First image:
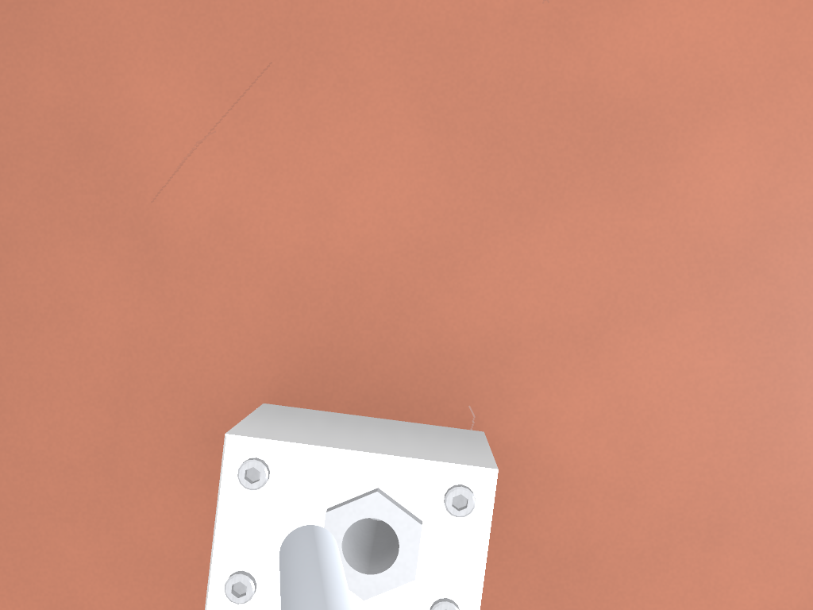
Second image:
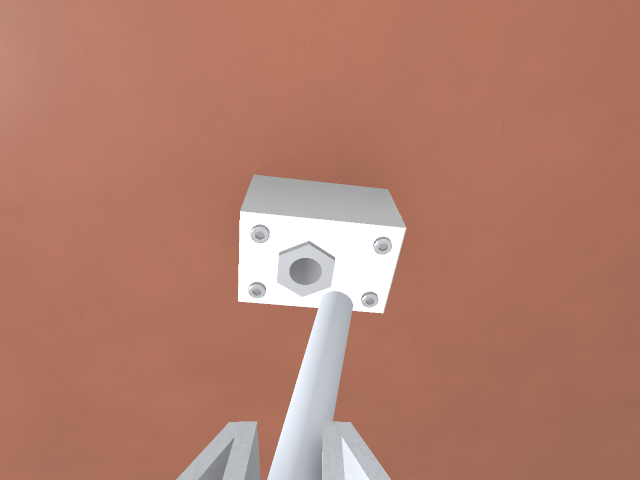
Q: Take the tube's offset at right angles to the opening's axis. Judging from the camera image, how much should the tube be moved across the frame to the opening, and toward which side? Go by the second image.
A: 8 mm toward the left
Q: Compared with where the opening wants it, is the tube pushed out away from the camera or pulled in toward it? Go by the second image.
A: Pushed out
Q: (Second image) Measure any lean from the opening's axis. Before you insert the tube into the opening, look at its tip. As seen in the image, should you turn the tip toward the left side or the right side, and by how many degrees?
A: The left side, 12 degrees
